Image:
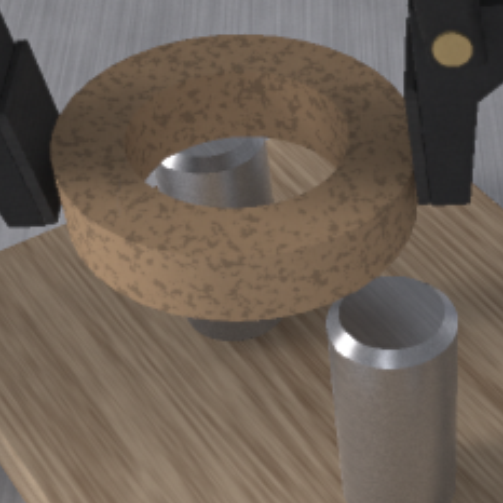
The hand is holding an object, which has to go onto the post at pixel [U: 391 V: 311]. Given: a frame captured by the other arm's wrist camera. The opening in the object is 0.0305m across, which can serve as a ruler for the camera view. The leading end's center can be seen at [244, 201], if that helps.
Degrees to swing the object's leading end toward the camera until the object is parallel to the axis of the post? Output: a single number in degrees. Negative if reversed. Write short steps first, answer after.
Leading end at [244, 201]
10 mm back along its center line: [238, 143]
If it were straight, that would be at [235, 142]
The difference has a component of 0.3 px toward the camera
At about 4.42 px/mm, that's 0.3 / 4.42 = 0.1 mm
Its upper end leans asin(0.1 / 10) = 1° that way, so its leading end points away from the camera
Final answer: 1
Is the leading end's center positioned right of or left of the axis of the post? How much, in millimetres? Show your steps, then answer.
Leading end at [244, 201], post at [391, 311]
Gap along the axis ≈ 17.7 mm
Pushed straight on, it lands at [258, 293]
Its miss has a component of 130.4 px left
Scale that way ≈ 6.51 px/mm
Offset = 130.4 / 6.51 = 20.0 mm
Final answer: Left, 20.0 mm
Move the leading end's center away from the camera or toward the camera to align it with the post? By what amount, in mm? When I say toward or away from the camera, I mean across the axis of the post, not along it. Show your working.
Leading end at [244, 201], post at [391, 311]
Gap along the axis ≈ 17.7 mm
Pushed straight on, it lands at [258, 293]
Its miss has a component of 29.4 px away from the camera
Scale that way ≈ 4.46 px/mm
Offset = 29.4 / 4.46 = 6.6 mm
Final answer: Toward, 6.6 mm
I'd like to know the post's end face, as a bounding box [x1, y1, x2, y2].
[338, 275, 445, 349]
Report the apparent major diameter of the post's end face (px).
106 px
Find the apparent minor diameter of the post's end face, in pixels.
74 px
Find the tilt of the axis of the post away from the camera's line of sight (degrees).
47 degrees
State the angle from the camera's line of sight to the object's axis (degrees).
51 degrees
